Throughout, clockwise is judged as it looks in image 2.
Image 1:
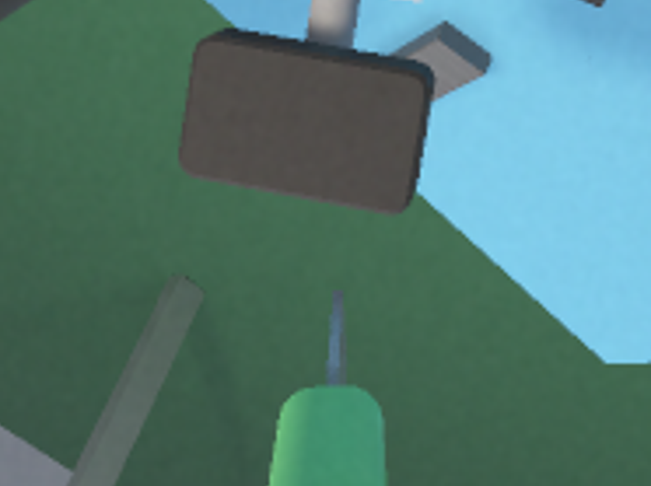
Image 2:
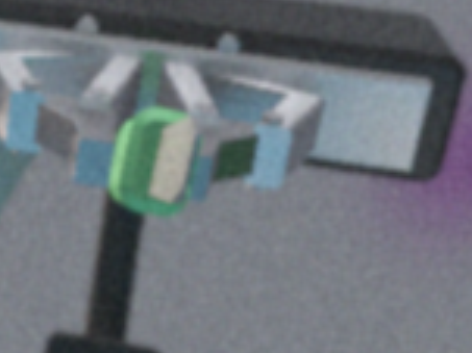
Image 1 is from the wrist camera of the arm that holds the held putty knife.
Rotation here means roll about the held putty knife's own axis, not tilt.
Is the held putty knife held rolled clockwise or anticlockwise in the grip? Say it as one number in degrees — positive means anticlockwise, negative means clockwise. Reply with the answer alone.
-4
